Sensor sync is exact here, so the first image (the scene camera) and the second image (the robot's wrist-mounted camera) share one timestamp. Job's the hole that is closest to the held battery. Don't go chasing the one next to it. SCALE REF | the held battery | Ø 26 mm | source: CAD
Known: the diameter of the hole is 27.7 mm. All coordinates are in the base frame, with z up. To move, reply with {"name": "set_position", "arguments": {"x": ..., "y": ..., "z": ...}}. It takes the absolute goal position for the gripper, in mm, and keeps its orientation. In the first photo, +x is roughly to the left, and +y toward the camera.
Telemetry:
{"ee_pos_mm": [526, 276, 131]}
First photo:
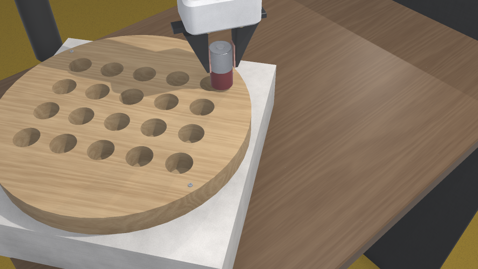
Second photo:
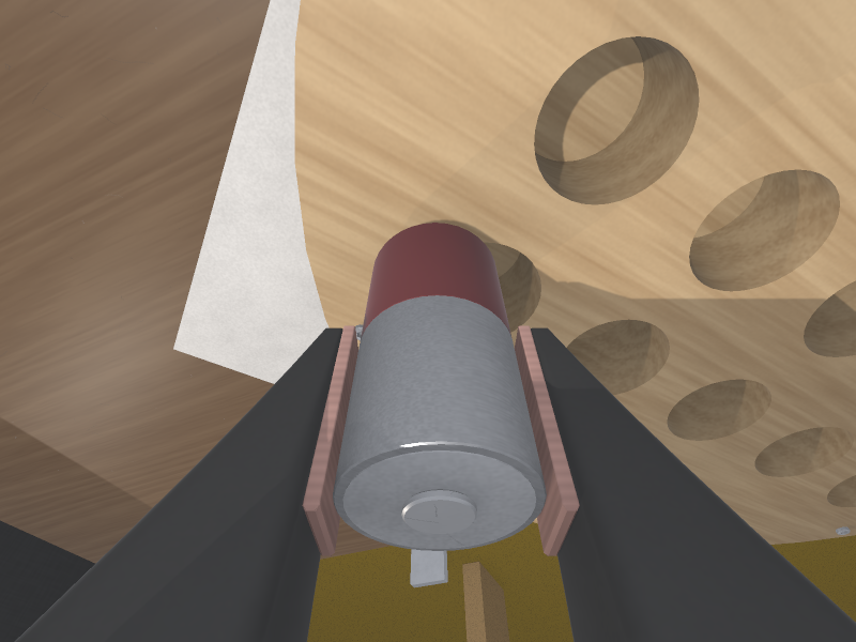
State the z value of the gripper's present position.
131
